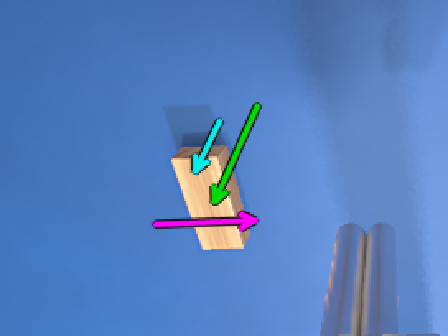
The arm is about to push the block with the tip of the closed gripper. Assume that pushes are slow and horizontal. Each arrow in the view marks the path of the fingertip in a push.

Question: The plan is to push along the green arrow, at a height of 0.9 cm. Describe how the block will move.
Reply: It slides, and turns counterclockwise by about 25° (seen from above).
